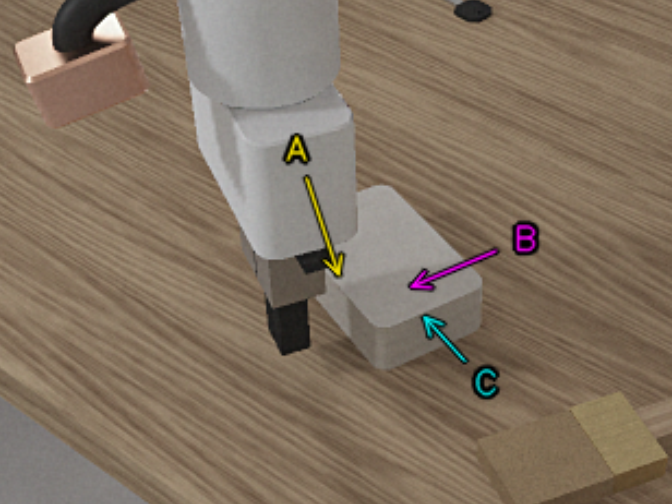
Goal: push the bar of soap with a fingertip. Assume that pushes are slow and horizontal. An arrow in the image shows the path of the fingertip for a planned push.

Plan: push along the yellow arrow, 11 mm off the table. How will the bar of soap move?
It slides, and turns counterclockwise by about 15° (seen from above).
